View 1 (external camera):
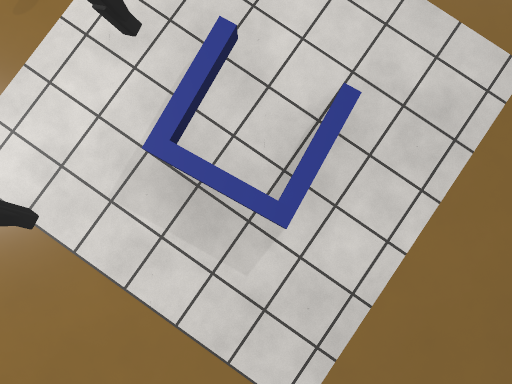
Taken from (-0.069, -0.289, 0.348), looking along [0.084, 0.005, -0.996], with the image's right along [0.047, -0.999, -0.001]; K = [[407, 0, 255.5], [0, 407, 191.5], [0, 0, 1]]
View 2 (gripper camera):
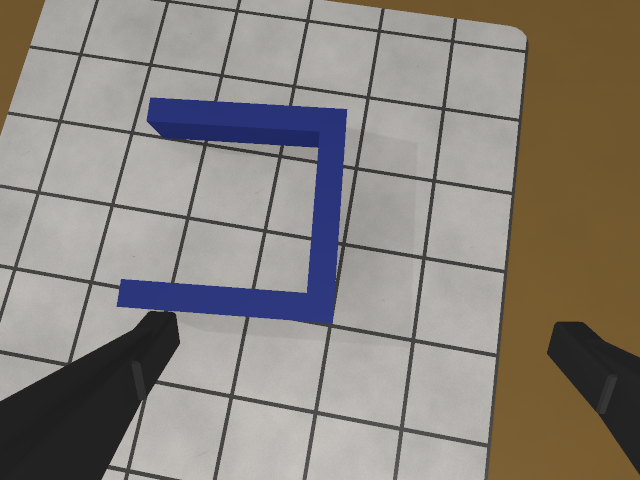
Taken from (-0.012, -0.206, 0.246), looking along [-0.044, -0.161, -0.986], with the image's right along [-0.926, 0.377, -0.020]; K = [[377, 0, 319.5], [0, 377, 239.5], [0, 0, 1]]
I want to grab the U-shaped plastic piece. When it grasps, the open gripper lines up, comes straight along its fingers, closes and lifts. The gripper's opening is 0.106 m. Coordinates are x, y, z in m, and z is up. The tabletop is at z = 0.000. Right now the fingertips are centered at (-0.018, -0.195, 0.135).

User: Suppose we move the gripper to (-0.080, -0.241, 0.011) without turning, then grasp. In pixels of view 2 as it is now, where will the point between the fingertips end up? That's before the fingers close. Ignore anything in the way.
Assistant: (406, 211)

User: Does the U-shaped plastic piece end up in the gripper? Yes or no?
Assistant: No
